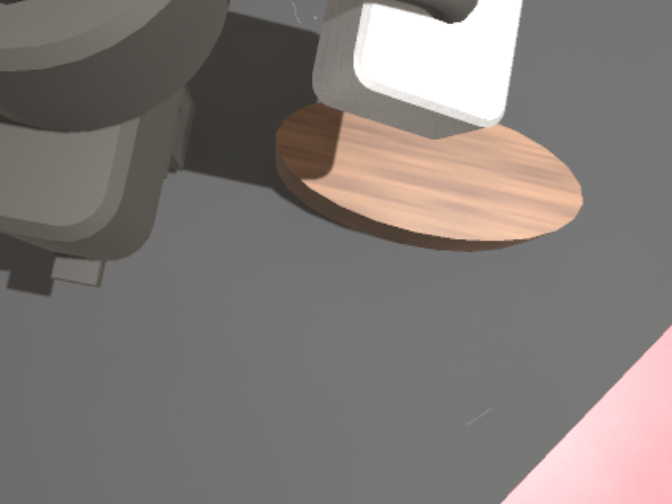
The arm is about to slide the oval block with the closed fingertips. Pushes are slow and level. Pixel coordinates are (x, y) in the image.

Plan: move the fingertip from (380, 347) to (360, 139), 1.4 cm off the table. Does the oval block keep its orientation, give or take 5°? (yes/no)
no
